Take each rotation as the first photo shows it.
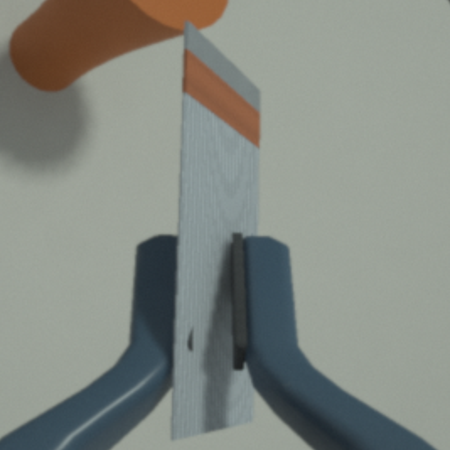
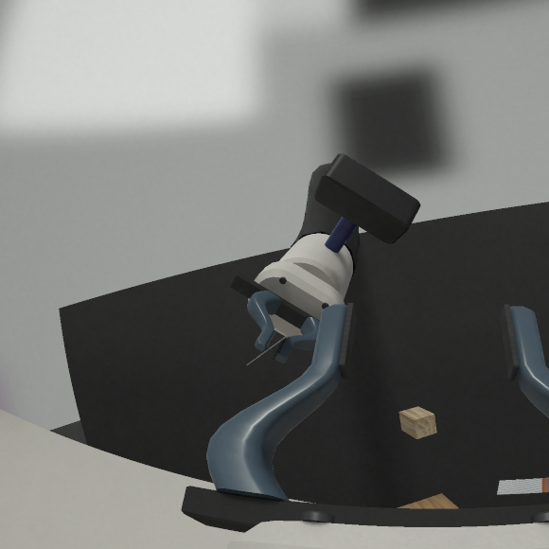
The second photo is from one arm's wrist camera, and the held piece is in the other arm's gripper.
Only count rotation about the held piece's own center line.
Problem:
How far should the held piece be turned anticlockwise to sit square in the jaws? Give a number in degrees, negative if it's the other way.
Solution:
-24
